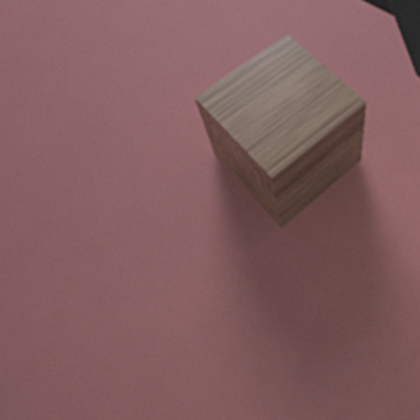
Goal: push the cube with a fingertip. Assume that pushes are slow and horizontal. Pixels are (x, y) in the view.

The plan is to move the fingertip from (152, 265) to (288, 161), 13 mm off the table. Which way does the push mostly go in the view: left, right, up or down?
right

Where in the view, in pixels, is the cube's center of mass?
(284, 131)

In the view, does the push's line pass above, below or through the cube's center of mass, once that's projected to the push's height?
Below it

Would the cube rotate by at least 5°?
Yes
